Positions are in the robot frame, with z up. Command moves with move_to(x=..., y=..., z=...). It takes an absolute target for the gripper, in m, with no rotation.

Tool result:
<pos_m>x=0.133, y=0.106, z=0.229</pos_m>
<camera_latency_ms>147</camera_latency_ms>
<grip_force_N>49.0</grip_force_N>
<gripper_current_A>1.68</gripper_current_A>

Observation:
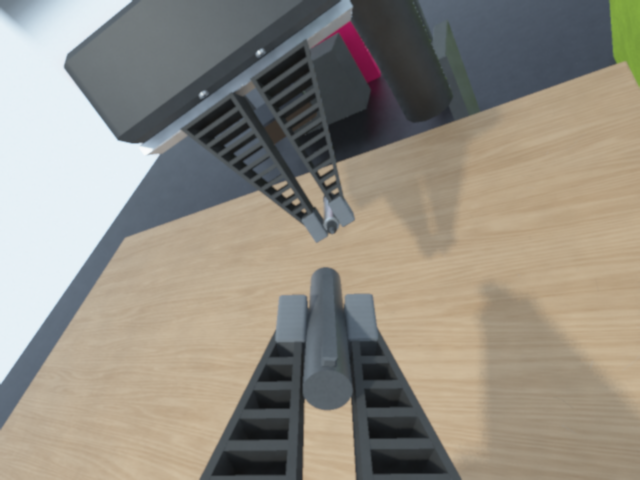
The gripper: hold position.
move_to(x=0.133, y=0.106, z=0.229)
